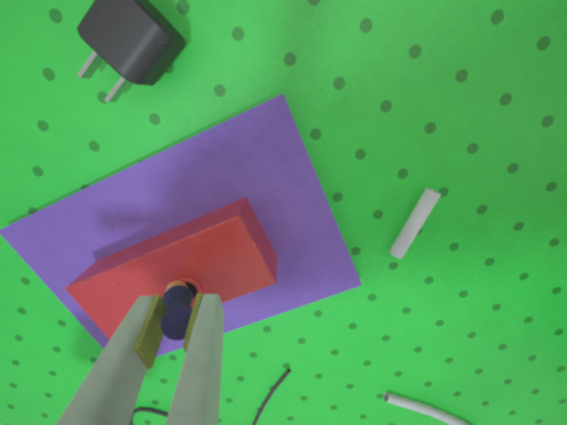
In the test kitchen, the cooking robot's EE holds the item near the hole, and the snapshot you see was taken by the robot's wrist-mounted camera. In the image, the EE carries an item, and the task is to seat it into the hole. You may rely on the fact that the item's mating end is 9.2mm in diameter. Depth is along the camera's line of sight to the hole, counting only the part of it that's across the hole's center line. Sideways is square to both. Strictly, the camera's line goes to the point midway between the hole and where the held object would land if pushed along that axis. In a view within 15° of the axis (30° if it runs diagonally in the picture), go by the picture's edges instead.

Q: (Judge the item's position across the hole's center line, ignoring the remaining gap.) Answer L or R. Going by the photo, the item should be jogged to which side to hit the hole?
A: R

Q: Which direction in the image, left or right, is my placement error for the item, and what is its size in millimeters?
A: Left, 4.0 mm

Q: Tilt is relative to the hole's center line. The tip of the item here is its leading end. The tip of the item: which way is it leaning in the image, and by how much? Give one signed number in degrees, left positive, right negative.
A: 11°

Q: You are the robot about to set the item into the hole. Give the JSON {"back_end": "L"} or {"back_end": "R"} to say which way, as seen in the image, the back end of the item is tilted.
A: {"back_end": "R"}

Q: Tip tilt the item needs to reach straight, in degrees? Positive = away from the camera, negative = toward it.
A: -27°

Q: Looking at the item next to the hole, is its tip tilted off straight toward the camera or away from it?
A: Its tip is tilted off away from the camera.

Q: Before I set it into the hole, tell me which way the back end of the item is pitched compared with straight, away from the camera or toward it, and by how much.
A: Toward the camera by 27°
